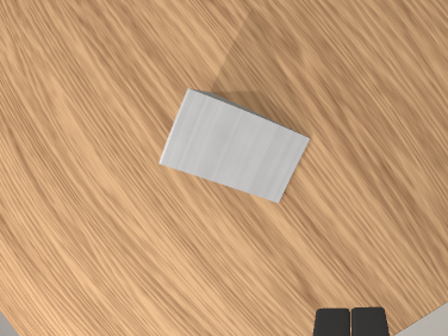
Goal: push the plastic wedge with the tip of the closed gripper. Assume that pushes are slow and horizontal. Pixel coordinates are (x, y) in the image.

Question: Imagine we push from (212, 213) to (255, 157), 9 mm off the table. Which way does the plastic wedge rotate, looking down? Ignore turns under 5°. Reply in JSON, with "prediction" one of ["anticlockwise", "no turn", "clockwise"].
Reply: {"prediction": "anticlockwise"}
